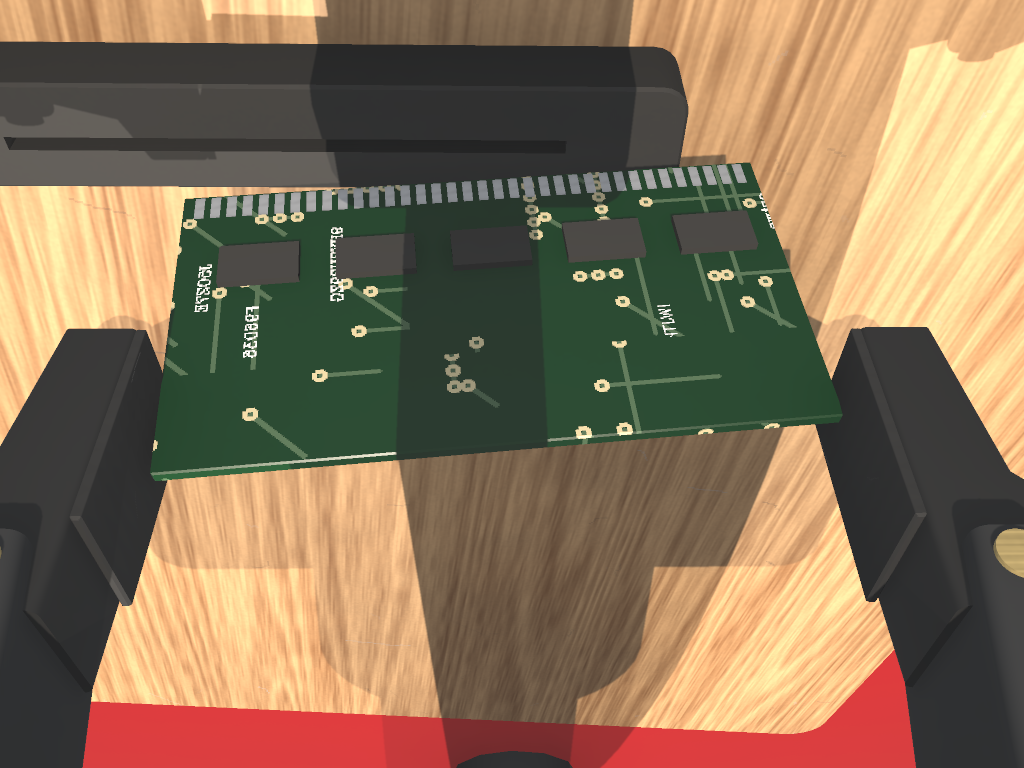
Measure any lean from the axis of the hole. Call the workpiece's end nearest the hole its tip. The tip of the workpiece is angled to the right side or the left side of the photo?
It is angled to the left side.
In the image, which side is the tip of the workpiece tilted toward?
Left
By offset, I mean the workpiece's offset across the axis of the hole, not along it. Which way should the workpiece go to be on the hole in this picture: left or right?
left
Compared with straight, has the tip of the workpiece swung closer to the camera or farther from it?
closer
